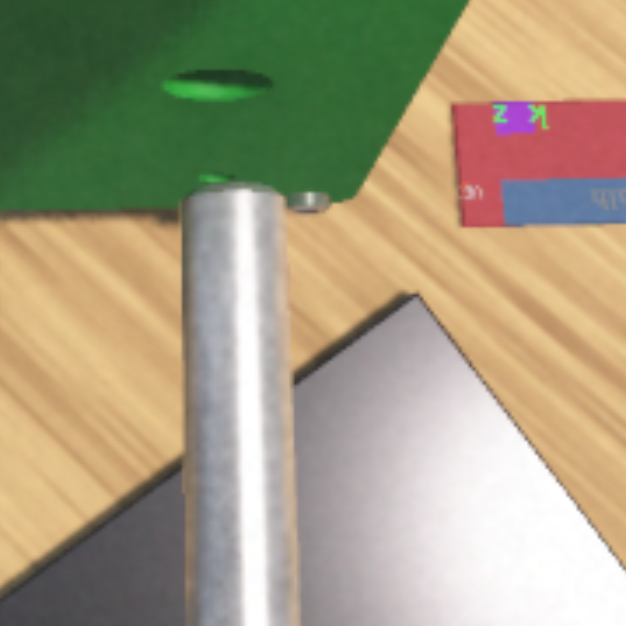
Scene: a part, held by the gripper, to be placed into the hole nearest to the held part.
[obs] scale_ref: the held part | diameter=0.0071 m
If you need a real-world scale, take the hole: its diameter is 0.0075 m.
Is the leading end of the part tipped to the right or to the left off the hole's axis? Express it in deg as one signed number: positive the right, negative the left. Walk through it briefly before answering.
Leading end at (232, 190)
20 mm back along its center line: (240, 501)
If it were straight, that would be at (239, 501)
The difference has a component of 0.9 px to the right
At about 15.74 px/mm, that's 0.9 / 15.74 = 0.1 mm
Its rear end leans asin(0.1 / 20) = 0° that way
Answer: 0

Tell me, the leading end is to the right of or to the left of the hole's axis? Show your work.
Leading end at (232, 190), hole at (217, 85)
Gap along the axis ≈ 8.2 mm
Pushed straight in, it lands at (229, 75)
Its miss has a component of 12.2 px to the right
Scale that way ≈ 14.07 px/mm
Offset = 12.2 / 14.07 = 0.9 mm
Answer: Right

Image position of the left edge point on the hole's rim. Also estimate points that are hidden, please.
(165, 86)

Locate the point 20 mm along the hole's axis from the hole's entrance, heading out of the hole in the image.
(223, 370)

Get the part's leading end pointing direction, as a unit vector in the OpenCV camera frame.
[-0.01, -0.96, 0.29]
